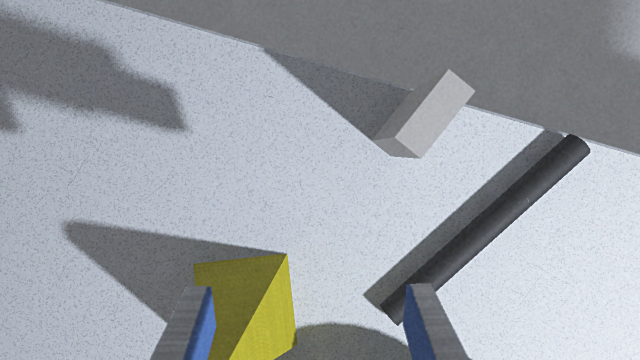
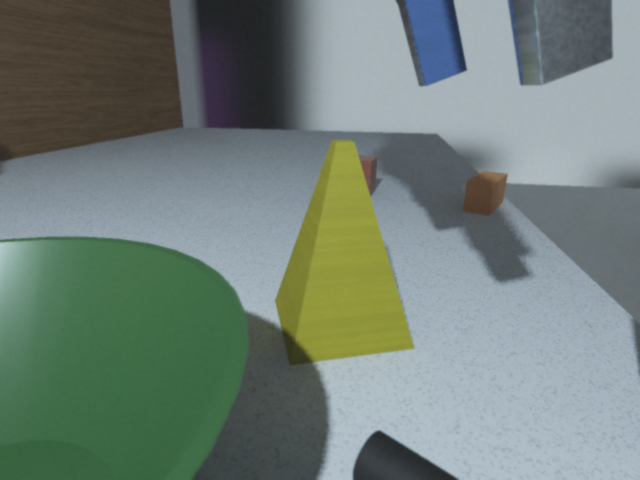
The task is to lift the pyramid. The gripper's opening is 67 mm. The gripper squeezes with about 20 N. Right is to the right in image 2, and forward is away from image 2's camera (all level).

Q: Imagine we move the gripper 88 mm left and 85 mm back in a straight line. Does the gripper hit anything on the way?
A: No
